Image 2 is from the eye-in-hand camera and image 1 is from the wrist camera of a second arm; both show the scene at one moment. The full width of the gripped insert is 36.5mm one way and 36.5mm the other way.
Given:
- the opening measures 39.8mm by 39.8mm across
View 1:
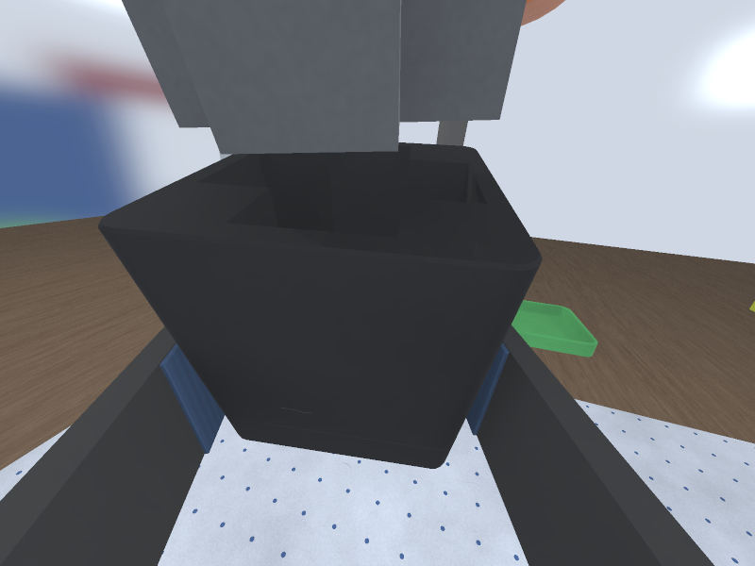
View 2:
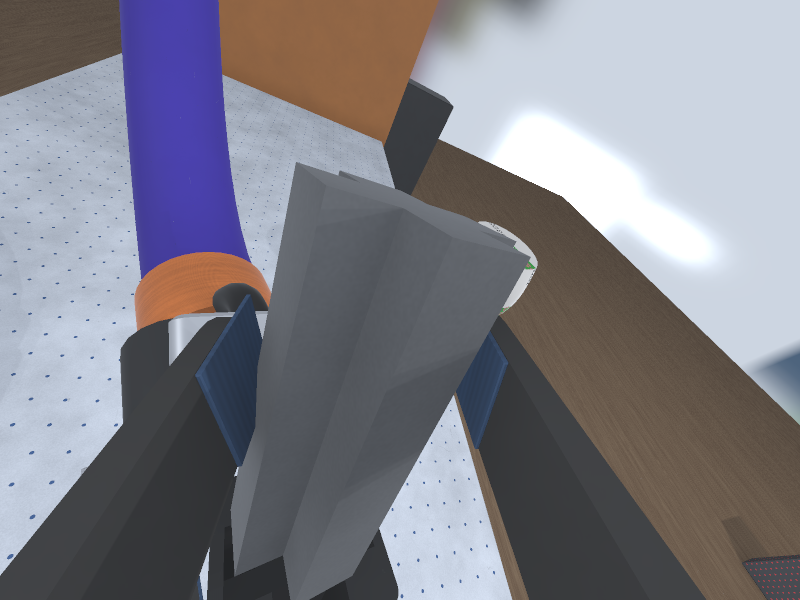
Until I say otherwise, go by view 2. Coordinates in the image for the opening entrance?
x=302, y=537

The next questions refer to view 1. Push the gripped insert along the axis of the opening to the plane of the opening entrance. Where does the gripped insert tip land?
x=346, y=176

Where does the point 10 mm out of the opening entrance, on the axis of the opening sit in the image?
x=346, y=96

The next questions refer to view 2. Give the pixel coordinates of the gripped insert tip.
x=305, y=513

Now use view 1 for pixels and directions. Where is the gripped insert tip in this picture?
x=343, y=111

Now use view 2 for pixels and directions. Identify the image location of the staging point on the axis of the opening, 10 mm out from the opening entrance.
x=308, y=520

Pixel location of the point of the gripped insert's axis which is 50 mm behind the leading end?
x=352, y=383

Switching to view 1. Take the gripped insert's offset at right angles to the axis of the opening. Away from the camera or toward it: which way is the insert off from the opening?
toward

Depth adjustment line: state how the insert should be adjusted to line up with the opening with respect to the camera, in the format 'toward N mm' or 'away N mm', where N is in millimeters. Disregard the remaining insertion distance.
away 2.5 mm

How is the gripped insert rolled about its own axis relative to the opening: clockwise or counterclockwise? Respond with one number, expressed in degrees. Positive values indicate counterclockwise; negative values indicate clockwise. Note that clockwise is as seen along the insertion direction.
3

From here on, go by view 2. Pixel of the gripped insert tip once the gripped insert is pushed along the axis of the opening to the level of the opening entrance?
x=300, y=527

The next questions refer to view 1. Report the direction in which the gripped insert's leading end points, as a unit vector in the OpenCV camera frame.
[0.04, 0.75, 0.66]

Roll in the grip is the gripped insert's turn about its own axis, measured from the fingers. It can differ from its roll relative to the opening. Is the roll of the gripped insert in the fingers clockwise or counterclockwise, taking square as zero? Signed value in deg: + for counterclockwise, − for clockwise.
24

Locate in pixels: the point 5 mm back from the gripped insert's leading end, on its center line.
x=338, y=63

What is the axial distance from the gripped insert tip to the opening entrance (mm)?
8.5 mm

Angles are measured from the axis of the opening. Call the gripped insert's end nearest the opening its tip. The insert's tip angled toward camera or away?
away

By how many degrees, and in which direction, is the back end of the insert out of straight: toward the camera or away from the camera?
2°, toward the camera

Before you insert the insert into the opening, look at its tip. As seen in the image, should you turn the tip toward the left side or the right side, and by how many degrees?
The left side, 4 degrees

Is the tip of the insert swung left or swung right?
It's swung right.

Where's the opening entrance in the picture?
x=349, y=171

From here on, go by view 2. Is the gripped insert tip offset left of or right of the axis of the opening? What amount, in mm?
left, 1.4 mm

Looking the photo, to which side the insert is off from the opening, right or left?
Left
